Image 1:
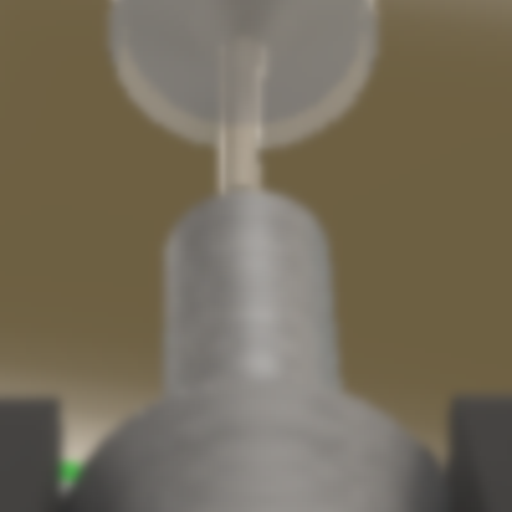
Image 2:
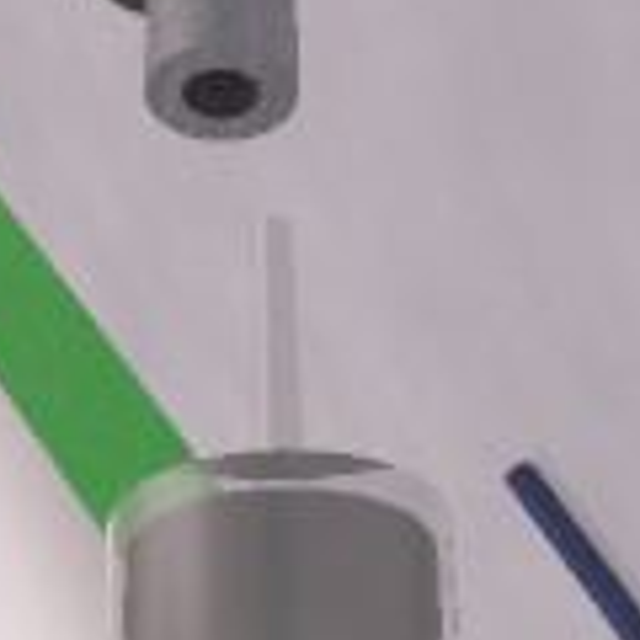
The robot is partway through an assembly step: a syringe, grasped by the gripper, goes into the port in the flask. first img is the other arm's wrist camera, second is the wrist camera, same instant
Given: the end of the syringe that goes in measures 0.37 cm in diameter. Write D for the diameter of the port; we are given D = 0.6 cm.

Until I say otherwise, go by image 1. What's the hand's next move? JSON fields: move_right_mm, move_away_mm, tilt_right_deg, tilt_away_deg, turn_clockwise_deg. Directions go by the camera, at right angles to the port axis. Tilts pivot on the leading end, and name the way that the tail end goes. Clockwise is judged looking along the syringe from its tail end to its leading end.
{"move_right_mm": 0.6, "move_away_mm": -3.8, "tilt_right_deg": -2, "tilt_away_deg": -1, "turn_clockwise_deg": 0}
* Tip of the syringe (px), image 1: (238, 200)
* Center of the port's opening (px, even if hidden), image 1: (247, 257)
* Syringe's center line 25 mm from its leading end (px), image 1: (242, 35)
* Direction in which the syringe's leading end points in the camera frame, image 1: [-0.03, 0.41, -0.91]
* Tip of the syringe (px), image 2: (272, 225)
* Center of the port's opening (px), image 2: (221, 94)
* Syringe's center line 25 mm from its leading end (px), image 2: (280, 532)
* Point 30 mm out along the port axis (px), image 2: (220, 435)
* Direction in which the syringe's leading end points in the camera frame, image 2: [-0.02, -0.89, 0.46]
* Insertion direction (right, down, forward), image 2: [-0.01, -0.87, 0.49]
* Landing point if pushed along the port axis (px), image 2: (271, 96)
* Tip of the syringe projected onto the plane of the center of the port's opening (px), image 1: (241, 299)
